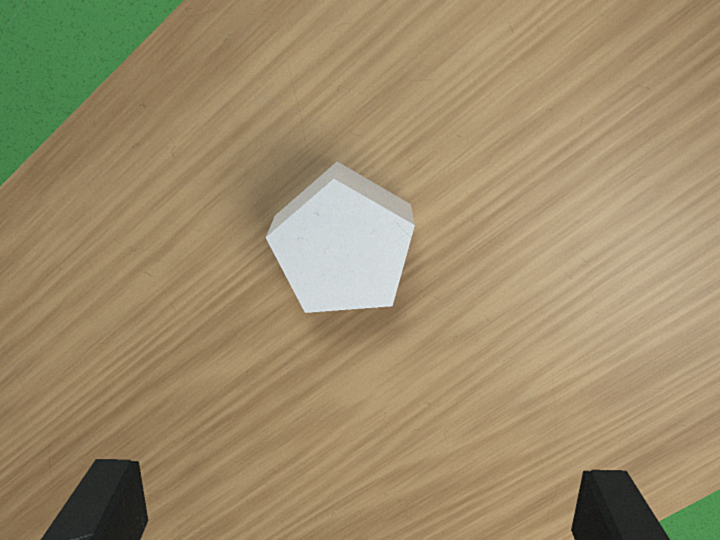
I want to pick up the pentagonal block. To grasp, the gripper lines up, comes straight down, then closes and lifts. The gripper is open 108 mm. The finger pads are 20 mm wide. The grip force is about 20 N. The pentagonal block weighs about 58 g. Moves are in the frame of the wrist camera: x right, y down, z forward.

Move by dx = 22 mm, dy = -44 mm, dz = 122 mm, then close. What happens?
A finger catches its edge, and pushes it aside.

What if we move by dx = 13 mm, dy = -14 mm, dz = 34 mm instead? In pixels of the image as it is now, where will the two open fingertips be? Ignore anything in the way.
(225, 404) and (581, 411)

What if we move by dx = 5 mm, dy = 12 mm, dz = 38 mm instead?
(202, 486) and (550, 494)

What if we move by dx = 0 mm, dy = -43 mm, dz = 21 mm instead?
(169, 313) and (550, 320)
